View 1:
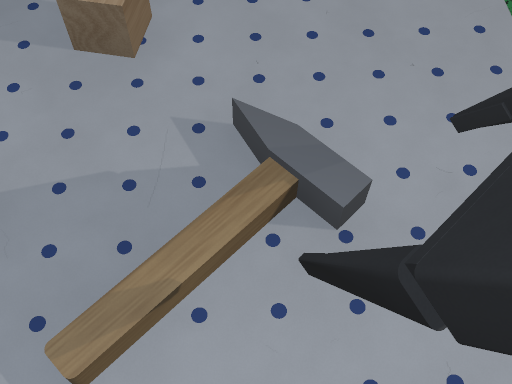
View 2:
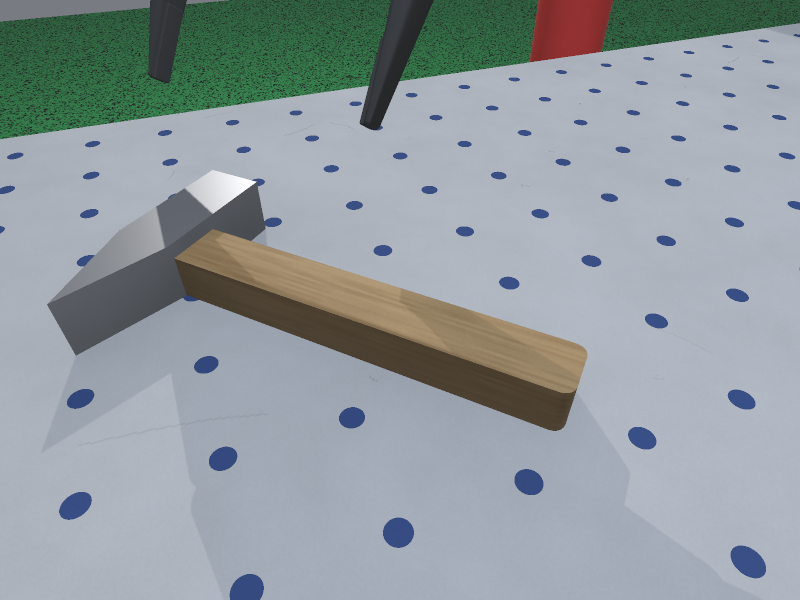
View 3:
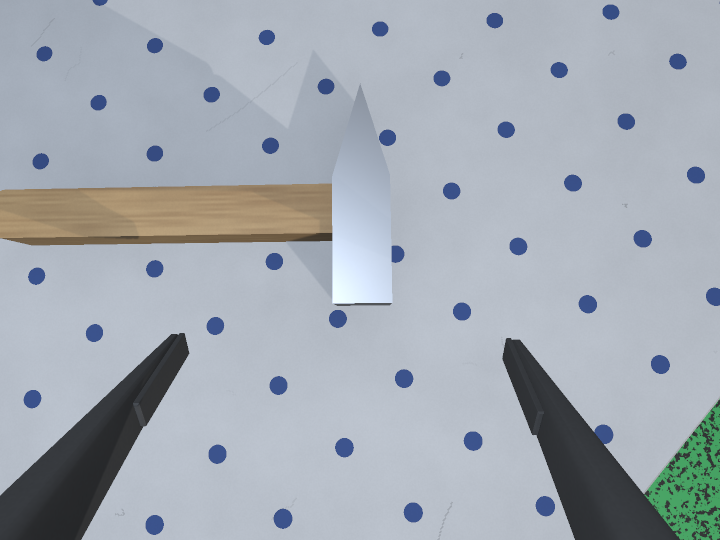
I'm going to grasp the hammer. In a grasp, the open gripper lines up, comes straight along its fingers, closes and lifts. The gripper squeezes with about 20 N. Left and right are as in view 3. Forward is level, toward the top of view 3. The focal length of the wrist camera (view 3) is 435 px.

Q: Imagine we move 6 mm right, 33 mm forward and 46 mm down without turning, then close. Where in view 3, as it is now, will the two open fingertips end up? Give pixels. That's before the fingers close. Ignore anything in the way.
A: (246, 265) and (484, 267)

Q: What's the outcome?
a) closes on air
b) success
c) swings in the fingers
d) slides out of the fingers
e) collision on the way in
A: b
